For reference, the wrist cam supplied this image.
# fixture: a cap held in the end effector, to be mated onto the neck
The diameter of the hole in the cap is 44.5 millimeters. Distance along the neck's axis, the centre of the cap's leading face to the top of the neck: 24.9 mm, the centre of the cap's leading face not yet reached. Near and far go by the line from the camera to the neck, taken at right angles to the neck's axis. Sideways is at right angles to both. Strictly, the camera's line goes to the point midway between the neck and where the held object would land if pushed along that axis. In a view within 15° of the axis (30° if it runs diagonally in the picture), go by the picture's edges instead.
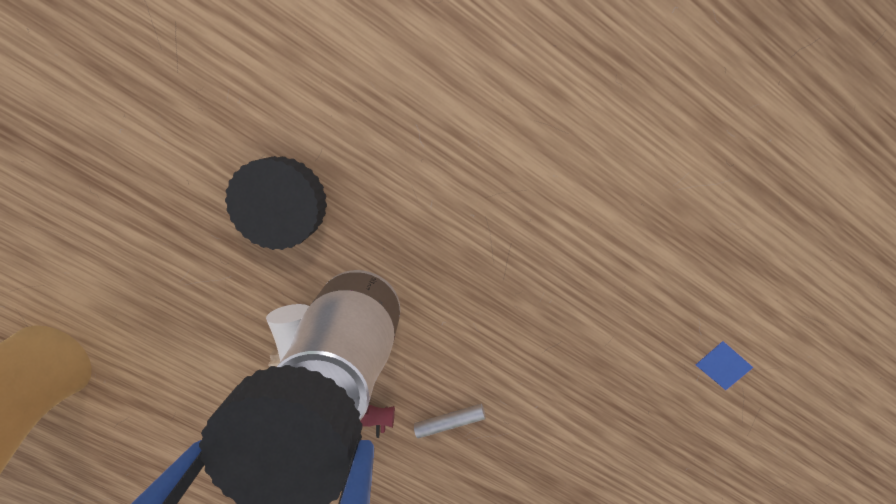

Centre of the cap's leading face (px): [295, 423]
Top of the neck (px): [318, 396]
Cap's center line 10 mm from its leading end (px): [283, 444]
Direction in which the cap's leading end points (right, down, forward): [0.03, -0.31, 0.95]
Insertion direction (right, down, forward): [0.00, -0.31, 0.95]
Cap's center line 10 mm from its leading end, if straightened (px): [284, 444]
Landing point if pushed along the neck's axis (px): [316, 382]
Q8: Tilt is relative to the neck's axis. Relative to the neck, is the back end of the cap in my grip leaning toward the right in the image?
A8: No
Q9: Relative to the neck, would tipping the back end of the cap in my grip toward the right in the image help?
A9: Yes
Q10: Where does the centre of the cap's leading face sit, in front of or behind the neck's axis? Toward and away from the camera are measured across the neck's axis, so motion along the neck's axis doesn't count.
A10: In front
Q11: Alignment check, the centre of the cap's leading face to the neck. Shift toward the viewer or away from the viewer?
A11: Away
